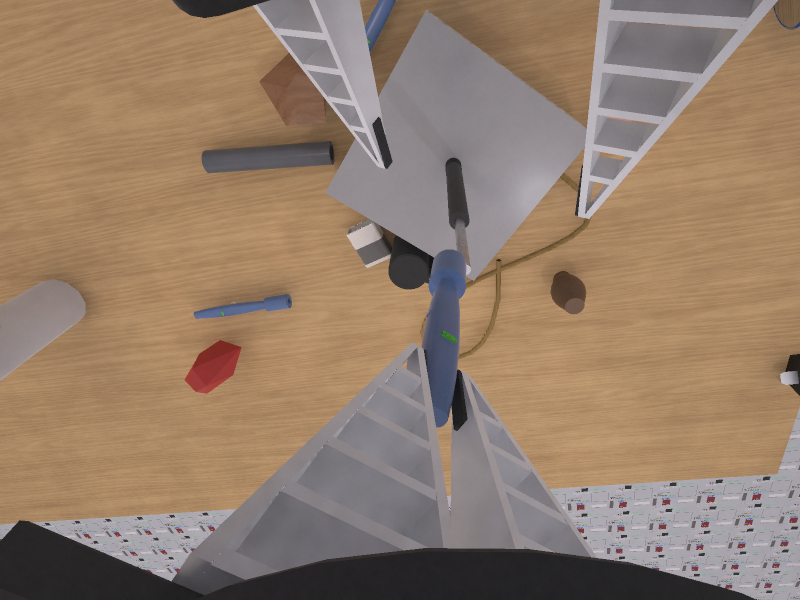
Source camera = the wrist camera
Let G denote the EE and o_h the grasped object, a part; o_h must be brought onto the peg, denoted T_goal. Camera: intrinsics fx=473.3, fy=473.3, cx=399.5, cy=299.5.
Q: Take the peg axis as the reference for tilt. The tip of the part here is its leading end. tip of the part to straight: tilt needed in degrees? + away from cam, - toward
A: -7°
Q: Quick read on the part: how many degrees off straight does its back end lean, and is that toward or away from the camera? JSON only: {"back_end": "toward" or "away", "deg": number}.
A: {"back_end": "toward", "deg": 7}
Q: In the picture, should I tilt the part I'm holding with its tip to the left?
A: Yes
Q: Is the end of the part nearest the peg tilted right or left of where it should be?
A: right
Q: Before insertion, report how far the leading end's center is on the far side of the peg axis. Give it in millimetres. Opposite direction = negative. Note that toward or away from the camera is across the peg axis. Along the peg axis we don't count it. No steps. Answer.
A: -3
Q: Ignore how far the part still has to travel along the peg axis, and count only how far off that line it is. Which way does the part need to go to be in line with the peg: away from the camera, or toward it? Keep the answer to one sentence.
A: It needs to go away from the camera.
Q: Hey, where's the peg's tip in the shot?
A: (464, 269)
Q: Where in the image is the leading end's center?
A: (449, 264)
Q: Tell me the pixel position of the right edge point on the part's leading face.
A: (466, 263)
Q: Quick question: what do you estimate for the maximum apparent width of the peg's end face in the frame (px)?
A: 13 px
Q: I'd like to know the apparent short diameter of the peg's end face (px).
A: 11 px
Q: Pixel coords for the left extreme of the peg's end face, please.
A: (458, 270)
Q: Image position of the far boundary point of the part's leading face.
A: (450, 280)
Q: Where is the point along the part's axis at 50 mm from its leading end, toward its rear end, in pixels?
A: (443, 322)
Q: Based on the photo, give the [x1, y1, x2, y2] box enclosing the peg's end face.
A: [458, 264, 470, 275]
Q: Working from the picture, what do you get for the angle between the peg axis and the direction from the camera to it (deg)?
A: 28°
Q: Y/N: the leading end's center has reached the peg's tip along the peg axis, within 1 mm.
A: yes
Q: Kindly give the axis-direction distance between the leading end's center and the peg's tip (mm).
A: 1 mm
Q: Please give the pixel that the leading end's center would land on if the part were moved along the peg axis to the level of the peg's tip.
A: (449, 263)
